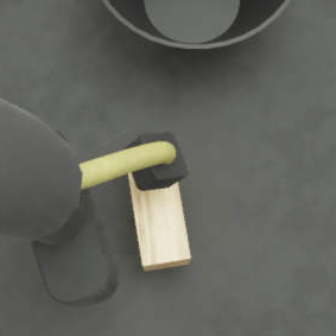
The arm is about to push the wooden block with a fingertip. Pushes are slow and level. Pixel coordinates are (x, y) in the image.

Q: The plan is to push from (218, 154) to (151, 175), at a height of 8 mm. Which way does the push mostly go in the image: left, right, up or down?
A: left

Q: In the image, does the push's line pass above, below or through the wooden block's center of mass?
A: Above it

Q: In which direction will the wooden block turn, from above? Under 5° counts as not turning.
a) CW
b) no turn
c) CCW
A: c
